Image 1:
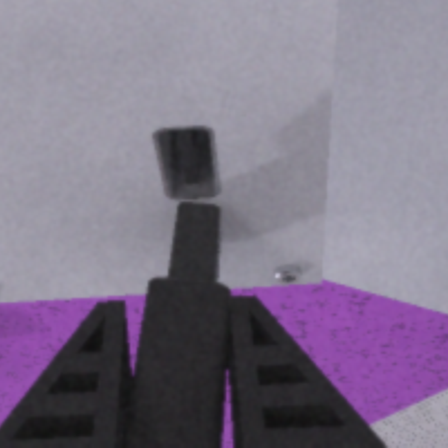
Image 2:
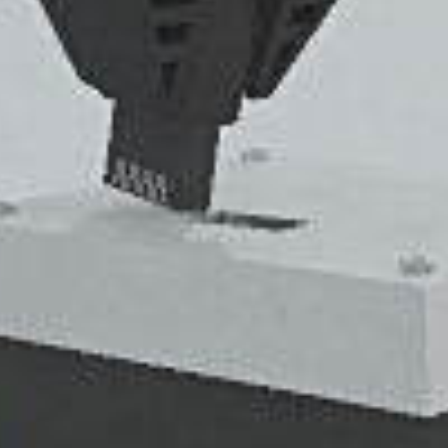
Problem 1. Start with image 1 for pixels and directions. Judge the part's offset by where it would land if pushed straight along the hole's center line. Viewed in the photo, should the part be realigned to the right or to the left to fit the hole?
Left

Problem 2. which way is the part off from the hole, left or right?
right

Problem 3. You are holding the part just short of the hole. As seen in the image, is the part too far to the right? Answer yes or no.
Yes

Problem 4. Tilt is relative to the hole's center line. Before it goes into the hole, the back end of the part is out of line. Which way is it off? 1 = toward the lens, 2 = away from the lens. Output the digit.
1

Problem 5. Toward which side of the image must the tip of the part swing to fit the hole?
Left

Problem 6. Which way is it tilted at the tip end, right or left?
right

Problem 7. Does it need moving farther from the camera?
No.

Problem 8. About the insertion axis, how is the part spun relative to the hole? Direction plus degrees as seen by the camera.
CW 4°

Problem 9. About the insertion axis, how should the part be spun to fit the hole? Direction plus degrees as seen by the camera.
CCW 4°

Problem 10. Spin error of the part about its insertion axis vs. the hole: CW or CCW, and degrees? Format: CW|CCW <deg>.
CW 4
